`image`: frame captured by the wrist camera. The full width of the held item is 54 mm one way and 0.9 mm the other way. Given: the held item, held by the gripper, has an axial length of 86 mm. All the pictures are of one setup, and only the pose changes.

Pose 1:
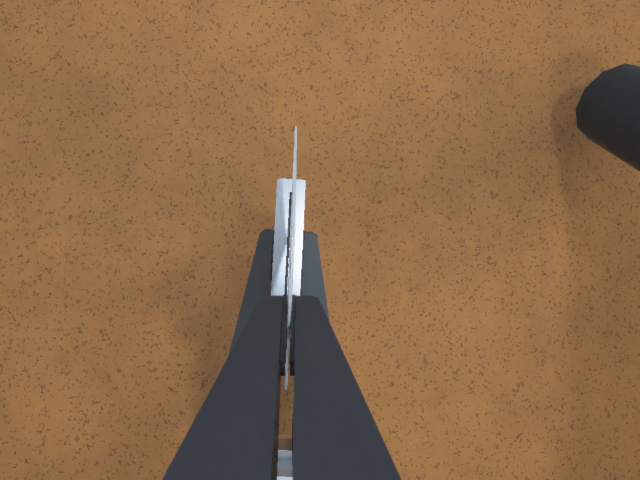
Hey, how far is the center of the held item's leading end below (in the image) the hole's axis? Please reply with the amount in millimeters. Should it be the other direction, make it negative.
-24.8
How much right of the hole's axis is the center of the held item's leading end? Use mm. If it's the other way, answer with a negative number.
2.0
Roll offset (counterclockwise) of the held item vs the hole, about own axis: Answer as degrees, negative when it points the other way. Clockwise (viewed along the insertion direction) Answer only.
1
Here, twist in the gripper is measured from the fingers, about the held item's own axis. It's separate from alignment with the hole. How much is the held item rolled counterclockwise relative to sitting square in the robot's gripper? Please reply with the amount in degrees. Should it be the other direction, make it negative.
-3
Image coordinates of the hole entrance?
[287, 247]
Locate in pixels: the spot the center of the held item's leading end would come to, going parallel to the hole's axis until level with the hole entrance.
[292, 196]

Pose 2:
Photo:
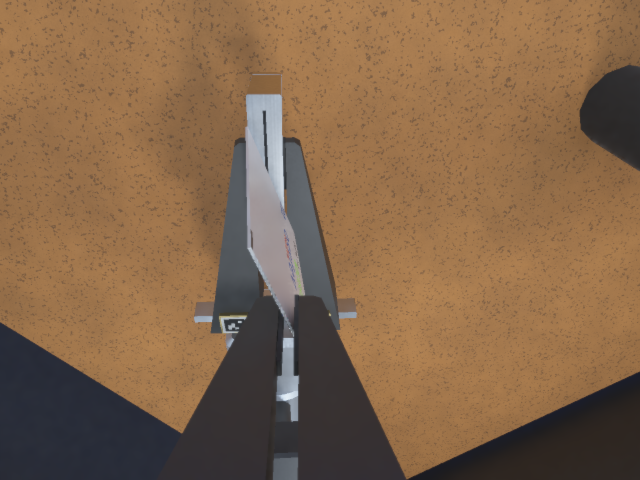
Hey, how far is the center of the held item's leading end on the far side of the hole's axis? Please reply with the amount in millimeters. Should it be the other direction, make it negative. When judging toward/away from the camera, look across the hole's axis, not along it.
2.8
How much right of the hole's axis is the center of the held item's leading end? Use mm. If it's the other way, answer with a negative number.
2.3
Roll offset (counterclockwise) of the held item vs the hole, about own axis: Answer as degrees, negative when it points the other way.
19
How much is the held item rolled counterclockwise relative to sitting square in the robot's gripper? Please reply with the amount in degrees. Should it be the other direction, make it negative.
19
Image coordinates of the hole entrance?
[267, 173]
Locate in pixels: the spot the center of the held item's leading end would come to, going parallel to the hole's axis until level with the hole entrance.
[271, 179]

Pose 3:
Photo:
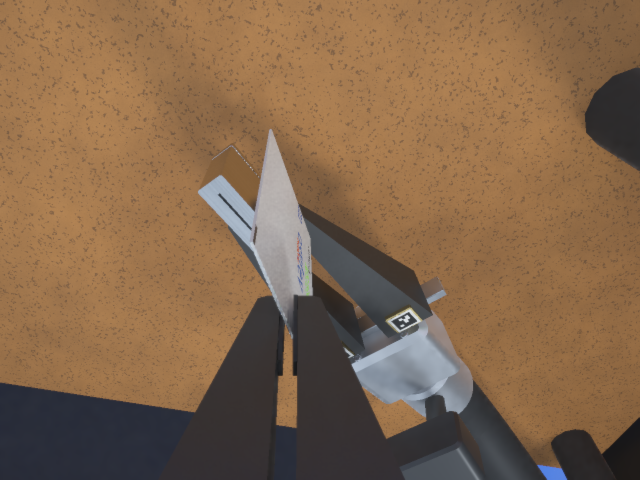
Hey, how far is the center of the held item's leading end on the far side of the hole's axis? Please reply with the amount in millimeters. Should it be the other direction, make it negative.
-27.8
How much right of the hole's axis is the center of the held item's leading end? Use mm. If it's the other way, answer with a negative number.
12.6
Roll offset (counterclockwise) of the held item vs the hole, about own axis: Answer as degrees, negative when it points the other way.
-19
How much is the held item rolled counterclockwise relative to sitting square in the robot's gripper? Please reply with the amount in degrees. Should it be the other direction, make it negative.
17
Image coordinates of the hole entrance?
[257, 236]
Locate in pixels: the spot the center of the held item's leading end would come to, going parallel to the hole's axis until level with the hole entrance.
[291, 185]

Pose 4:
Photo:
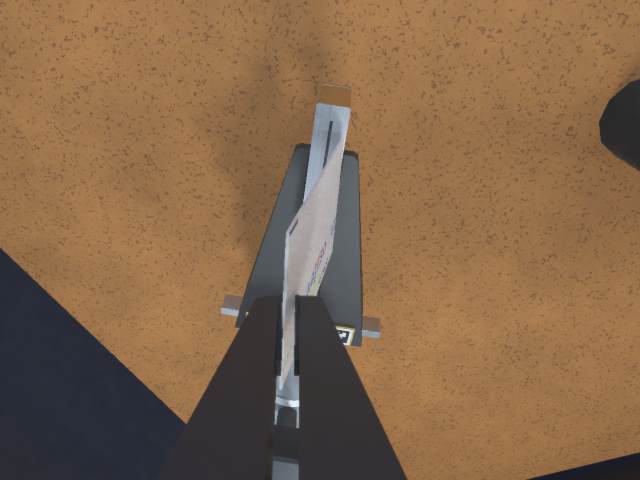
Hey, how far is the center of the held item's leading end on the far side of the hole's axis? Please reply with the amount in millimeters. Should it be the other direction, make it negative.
4.2
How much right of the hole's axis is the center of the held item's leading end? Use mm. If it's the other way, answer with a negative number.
7.3
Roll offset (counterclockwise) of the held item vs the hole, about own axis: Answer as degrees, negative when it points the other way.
4
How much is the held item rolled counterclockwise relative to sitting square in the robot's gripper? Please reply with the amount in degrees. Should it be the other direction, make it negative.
-3
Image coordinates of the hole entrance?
[322, 181]
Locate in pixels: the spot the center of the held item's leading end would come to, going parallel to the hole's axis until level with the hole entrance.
[337, 192]

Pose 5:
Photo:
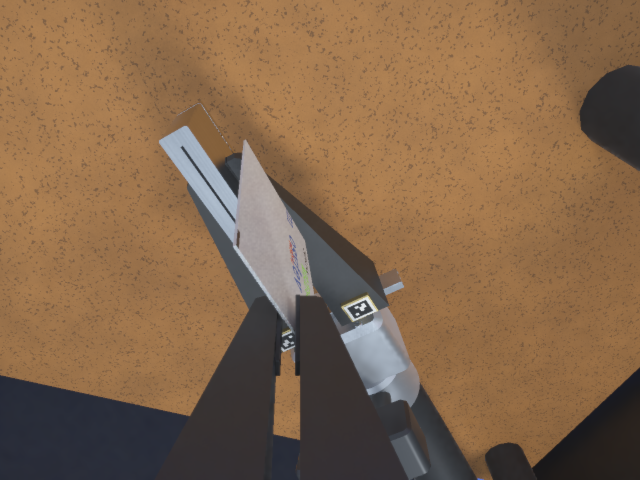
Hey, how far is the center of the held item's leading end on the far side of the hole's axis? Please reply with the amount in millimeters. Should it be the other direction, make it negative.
-7.6
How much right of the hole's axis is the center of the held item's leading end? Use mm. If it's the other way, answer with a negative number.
24.1
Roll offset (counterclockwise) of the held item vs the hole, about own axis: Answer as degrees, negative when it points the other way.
-2
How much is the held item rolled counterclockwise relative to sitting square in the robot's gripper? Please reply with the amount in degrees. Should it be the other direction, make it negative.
27
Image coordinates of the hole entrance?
[219, 198]
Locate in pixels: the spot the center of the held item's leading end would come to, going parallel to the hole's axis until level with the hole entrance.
[276, 192]

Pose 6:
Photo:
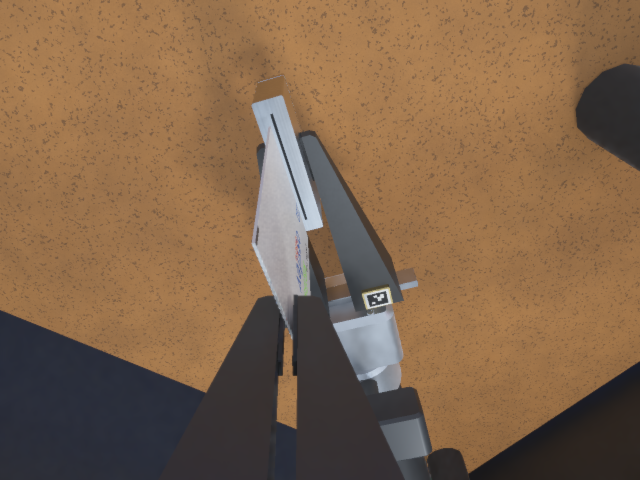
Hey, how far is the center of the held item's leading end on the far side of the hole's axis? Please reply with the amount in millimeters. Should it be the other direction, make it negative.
0.0
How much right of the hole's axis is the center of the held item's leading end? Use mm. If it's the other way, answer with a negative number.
-0.1
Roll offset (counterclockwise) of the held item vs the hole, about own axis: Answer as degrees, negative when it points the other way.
0
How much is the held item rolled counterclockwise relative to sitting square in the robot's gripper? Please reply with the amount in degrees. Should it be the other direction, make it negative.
16
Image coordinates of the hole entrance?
[290, 170]
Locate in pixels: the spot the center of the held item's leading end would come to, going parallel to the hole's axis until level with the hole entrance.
[289, 170]

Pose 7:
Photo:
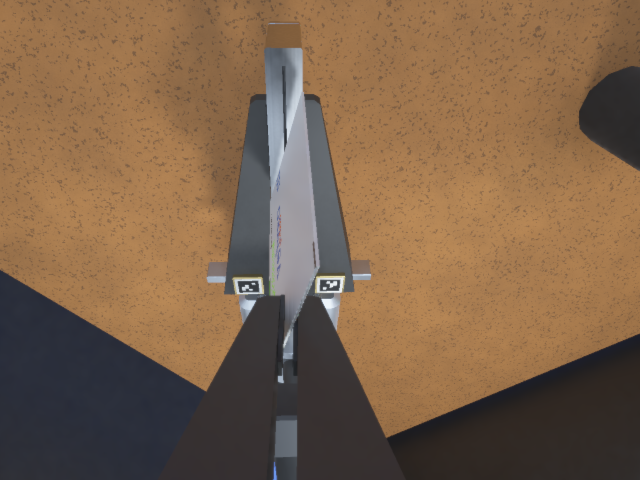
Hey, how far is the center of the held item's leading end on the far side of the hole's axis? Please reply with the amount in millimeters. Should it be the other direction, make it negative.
5.5
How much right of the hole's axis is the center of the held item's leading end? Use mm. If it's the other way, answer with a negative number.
0.1
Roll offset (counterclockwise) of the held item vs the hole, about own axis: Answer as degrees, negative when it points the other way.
-15
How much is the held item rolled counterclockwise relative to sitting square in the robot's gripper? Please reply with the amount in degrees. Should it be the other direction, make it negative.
-15
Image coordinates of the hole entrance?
[285, 133]
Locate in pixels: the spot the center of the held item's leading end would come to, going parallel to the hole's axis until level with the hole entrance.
[285, 146]

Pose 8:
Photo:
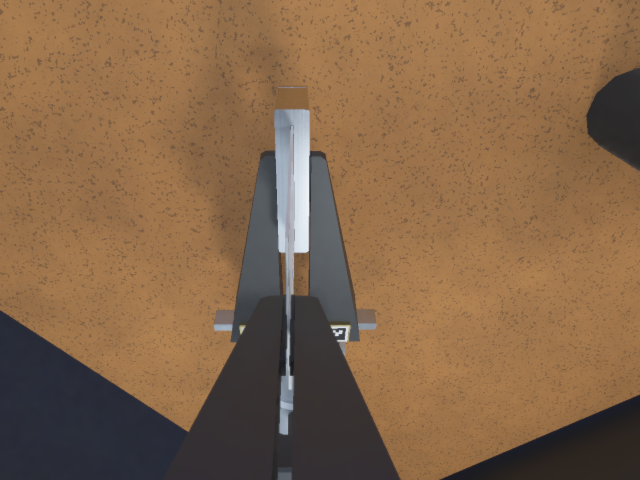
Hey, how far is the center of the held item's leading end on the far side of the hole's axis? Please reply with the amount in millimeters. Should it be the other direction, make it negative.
0.0
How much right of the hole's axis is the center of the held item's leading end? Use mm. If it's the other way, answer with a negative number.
0.0
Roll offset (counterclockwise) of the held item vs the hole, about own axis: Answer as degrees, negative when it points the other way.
0
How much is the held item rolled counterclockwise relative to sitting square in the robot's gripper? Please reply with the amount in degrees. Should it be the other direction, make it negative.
0
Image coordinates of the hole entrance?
[292, 187]
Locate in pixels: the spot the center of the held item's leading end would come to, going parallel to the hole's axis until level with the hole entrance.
[292, 187]
